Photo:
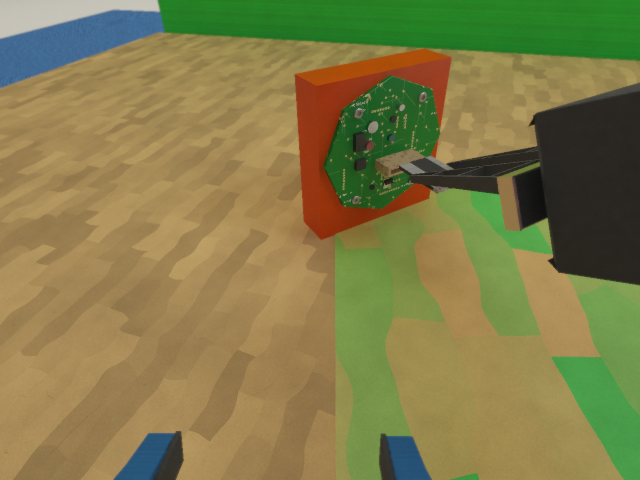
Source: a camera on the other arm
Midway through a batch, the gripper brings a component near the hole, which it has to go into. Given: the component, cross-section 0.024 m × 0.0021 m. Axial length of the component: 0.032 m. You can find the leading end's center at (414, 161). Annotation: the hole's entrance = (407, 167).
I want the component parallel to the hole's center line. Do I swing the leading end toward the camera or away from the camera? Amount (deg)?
Away, 1°

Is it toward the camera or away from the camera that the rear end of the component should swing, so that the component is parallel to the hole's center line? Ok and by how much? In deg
Toward, 1°

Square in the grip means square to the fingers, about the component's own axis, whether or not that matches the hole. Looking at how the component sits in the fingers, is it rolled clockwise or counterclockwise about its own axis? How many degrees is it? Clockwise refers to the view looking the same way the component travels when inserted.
0°

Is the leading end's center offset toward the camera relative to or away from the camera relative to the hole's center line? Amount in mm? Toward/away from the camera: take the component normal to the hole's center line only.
Toward, 4.1 mm

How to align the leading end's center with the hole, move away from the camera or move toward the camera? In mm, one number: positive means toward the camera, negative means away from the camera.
-4.1
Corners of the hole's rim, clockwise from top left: (391, 170), (423, 159), (422, 163), (390, 174)
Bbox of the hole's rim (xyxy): [390, 159, 423, 174]
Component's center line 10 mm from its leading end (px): (426, 169)
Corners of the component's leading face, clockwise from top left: (398, 165), (430, 155), (429, 158), (398, 168)
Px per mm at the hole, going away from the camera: 1.1
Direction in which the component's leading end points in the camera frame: [-0.51, -0.53, 0.68]
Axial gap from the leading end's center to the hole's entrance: 6.4 mm
